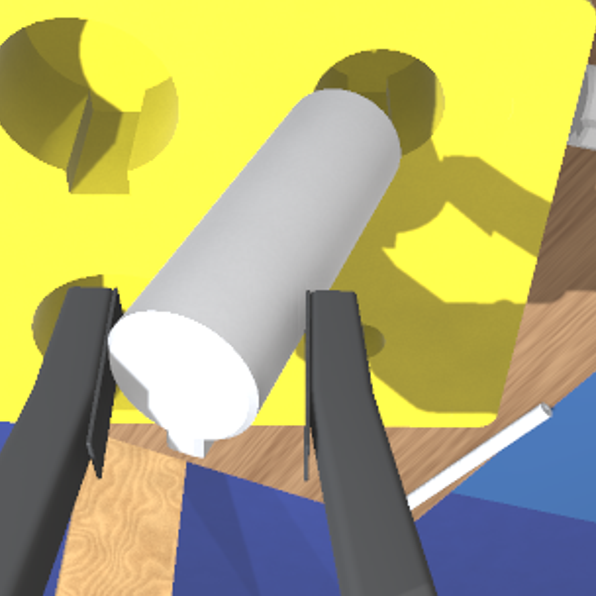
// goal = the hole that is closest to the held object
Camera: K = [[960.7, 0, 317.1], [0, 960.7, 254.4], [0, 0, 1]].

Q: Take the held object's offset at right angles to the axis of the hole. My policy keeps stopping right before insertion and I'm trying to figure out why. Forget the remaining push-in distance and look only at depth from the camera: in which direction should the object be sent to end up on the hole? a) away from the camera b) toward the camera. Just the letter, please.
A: b
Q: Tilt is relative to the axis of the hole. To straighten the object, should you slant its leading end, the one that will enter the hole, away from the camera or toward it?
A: toward
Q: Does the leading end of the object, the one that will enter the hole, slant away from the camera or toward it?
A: away
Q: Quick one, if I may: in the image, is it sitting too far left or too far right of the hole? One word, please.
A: left
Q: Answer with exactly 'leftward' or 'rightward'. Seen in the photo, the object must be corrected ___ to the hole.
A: rightward
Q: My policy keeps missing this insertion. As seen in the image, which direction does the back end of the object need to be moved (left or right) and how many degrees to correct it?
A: Right, 20 degrees
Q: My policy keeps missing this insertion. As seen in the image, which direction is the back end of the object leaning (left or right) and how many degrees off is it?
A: Left, 20 degrees
